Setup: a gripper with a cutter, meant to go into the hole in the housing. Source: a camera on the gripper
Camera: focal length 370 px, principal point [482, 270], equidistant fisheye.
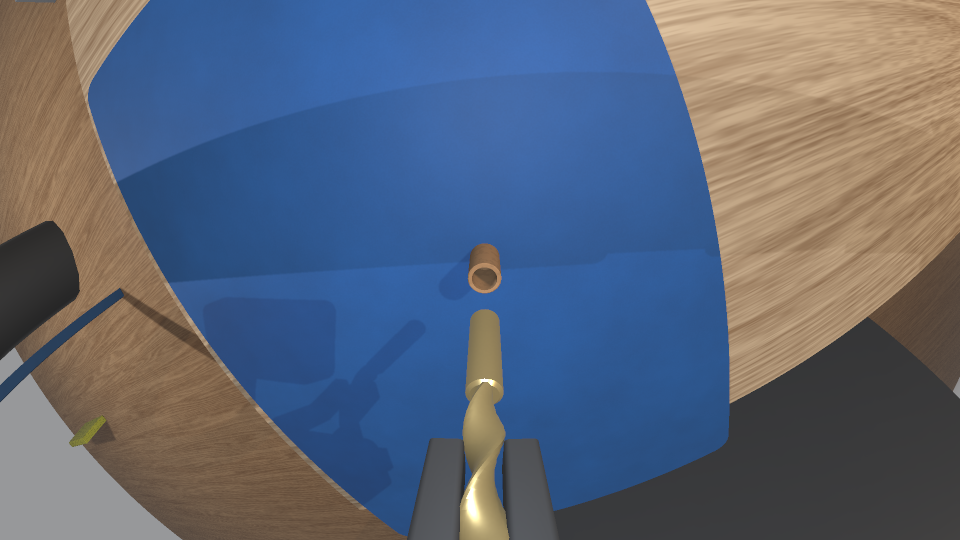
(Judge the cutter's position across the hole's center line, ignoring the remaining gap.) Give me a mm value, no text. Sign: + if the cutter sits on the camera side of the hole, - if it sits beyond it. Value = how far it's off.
-2.3

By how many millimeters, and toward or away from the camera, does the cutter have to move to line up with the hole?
2.3 mm toward the camera.
